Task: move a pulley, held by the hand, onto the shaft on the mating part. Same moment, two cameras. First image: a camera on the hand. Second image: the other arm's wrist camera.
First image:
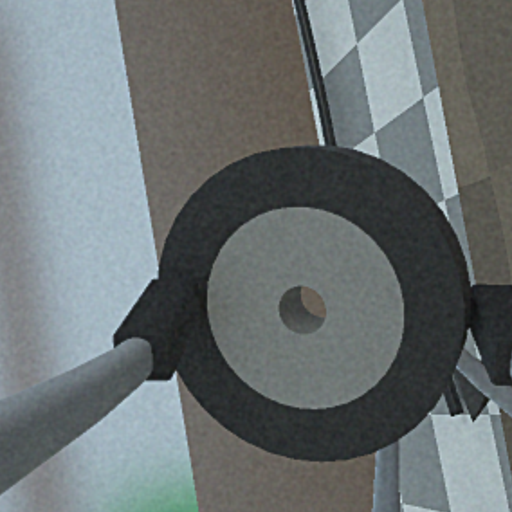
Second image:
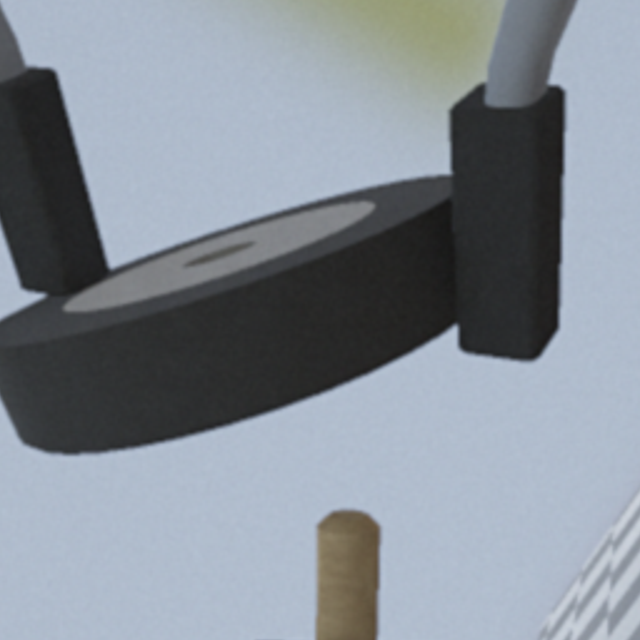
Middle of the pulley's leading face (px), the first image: (322, 295)
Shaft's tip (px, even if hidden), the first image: (379, 280)
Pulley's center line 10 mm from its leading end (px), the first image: (305, 307)
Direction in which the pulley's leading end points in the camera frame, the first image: [0.25, -0.18, 0.95]
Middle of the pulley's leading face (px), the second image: (254, 354)
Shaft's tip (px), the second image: (348, 514)
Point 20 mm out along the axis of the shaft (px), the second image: (351, 350)
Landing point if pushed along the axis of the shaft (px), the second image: (256, 510)
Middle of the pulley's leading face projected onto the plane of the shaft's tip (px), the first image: (329, 297)
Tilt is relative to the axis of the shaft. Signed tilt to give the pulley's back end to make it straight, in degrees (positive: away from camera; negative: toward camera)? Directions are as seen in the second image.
+7.0°
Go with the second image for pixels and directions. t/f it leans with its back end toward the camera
true
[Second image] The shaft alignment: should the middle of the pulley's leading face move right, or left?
Right
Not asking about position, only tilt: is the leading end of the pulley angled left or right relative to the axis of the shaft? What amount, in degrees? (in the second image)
Right, 18.4°
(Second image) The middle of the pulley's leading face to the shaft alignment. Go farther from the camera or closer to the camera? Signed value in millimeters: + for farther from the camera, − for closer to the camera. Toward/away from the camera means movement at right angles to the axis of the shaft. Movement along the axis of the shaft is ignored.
-2
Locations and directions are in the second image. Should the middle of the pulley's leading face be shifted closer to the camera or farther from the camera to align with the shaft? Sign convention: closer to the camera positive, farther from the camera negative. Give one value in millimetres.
2
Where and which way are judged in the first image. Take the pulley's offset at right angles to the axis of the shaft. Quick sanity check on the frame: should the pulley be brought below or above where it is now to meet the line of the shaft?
Above
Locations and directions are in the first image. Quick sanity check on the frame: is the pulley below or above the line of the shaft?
Below
